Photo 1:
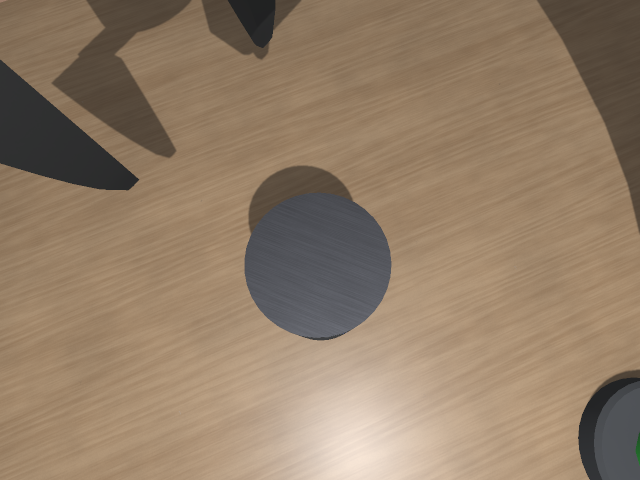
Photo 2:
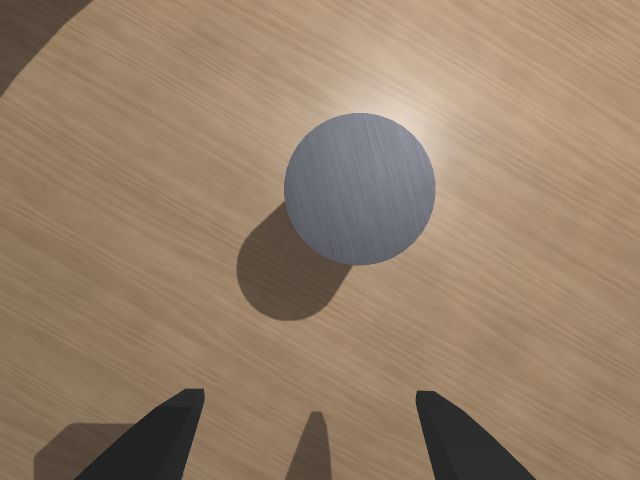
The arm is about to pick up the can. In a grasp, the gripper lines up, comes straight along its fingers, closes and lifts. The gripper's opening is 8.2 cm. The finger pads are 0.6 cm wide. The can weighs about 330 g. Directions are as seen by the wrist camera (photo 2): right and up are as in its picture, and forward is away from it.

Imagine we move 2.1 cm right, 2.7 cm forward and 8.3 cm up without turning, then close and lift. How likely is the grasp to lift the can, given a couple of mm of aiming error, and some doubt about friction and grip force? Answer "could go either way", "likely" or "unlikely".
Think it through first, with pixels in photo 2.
Open fingertips: [269, 187] and [445, 191]
Their height above the table: 11.2 cm
Way in: clear.
The fingers overlap it by 1.2 cm from their tips.
Width at the pads: 6.5 cm
Once gripped, the pads press on it head-on.
Weight: about 330 g
Center of mass: [346, 201]
The pads can hold that.
Answer: likely

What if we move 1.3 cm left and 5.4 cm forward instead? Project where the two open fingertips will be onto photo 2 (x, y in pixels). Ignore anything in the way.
[212, 349] and [364, 351]

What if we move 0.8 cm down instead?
[205, 414] and [417, 416]

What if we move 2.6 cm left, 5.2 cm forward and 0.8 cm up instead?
[188, 334] and [342, 336]

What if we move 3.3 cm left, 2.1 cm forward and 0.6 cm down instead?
[145, 385] and [329, 387]

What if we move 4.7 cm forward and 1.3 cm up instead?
[234, 327] and [391, 329]

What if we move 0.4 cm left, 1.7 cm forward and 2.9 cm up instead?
[208, 309] and [396, 312]

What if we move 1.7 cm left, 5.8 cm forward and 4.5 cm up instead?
[207, 265] and [356, 267]
